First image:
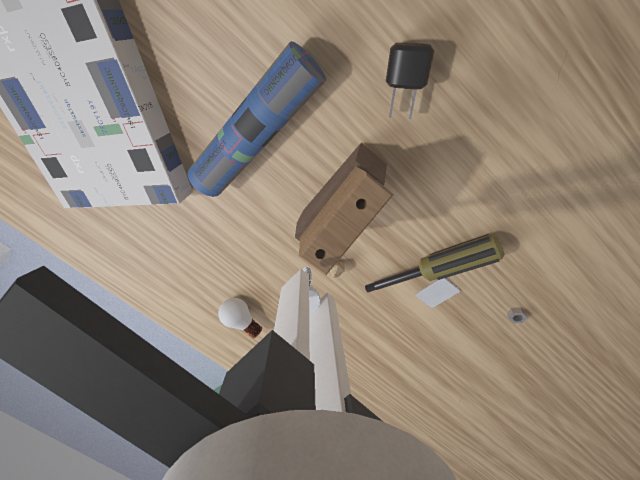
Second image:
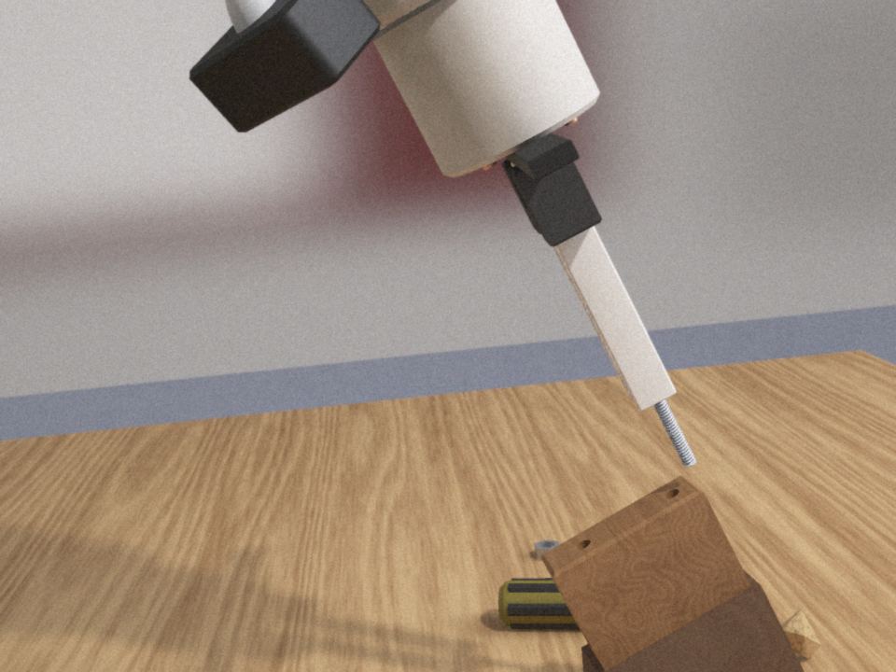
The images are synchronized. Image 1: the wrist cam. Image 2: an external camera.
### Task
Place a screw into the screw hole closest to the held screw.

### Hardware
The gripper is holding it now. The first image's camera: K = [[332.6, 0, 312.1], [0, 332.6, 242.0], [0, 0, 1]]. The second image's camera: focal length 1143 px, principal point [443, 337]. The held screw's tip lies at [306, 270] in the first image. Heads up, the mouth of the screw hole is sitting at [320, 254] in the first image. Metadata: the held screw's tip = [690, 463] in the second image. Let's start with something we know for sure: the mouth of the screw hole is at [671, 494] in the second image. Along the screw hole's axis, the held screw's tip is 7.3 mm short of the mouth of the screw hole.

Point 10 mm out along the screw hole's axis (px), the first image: [321, 260]
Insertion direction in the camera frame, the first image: [-0.01, -0.29, 0.96]
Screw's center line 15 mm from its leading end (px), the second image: [672, 428]
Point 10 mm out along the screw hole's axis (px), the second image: [659, 470]
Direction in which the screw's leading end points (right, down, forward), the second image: [0.47, 0.86, 0.21]
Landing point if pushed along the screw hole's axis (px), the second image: [698, 480]
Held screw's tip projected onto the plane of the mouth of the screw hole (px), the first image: [306, 266]
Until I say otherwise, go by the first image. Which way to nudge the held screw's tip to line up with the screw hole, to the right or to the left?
Right
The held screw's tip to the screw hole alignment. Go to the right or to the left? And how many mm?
8.2 mm right
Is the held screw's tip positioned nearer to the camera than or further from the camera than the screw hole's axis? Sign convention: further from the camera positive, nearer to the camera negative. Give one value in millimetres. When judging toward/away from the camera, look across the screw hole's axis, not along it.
7.0
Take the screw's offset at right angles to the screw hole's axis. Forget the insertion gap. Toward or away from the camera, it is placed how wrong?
Too far away from the camera
